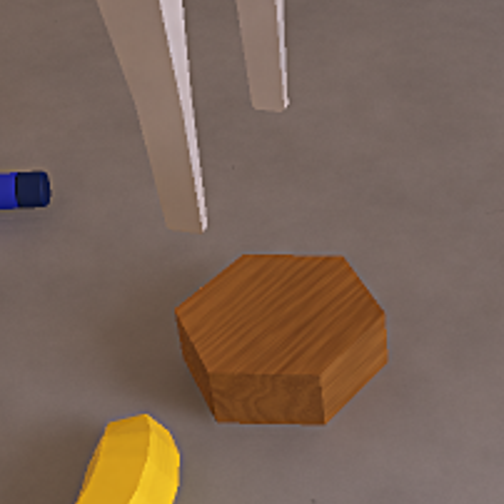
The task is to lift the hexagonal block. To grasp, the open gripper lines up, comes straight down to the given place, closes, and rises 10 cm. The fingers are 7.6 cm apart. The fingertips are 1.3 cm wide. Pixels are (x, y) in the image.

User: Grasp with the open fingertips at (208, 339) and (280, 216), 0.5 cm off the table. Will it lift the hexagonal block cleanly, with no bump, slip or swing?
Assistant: No
